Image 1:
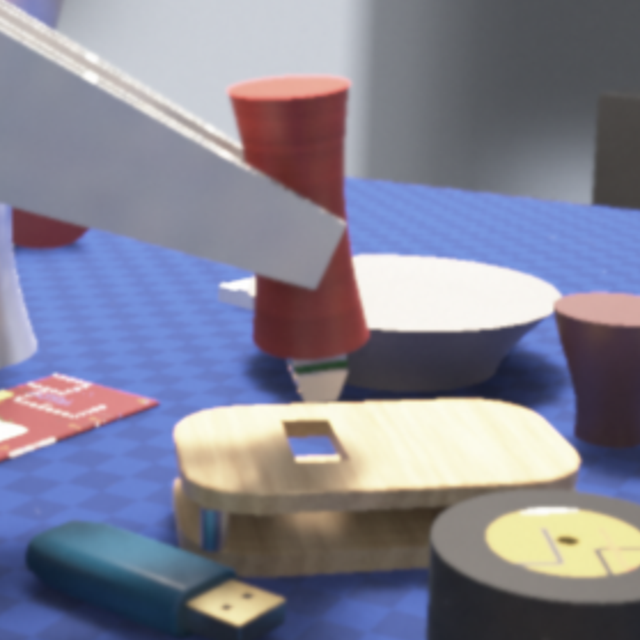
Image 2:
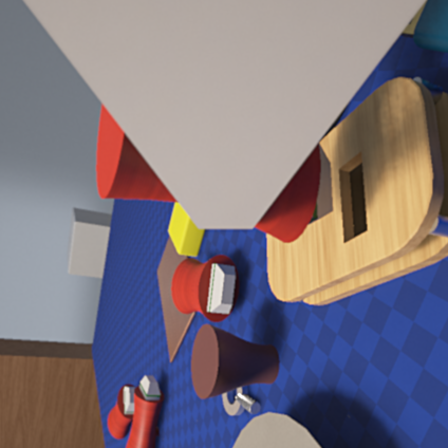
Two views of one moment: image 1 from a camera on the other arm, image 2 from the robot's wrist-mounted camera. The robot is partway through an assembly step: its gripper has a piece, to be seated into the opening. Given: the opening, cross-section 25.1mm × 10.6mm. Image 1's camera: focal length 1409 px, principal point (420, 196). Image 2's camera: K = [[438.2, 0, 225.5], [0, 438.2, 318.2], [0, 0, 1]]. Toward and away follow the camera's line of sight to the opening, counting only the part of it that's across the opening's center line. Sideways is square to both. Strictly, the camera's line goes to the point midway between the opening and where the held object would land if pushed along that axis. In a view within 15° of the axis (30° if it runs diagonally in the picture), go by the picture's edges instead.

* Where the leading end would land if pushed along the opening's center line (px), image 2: (352, 198)
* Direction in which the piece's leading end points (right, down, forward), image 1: [0.07, 0.98, 0.19]
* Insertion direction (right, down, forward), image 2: [0.91, 0.08, 0.40]
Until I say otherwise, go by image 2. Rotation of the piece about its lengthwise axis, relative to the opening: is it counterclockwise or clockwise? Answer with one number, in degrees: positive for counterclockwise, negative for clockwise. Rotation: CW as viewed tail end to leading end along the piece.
-1
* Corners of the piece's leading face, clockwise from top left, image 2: (316, 172), (330, 162), (333, 211), (318, 219)
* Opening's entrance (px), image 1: (313, 438)
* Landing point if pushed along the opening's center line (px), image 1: (313, 438)
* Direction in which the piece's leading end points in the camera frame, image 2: [0.86, 0.11, 0.50]
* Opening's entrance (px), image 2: (352, 198)
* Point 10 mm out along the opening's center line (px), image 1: (315, 391)
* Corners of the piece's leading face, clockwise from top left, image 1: (295, 382), (324, 378), (336, 400), (305, 404)
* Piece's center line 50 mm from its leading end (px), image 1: (293, 147)
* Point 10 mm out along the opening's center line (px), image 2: (324, 191)
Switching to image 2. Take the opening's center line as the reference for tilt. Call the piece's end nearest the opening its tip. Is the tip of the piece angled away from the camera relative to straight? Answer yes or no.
yes
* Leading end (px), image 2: (324, 191)
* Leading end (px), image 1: (315, 391)
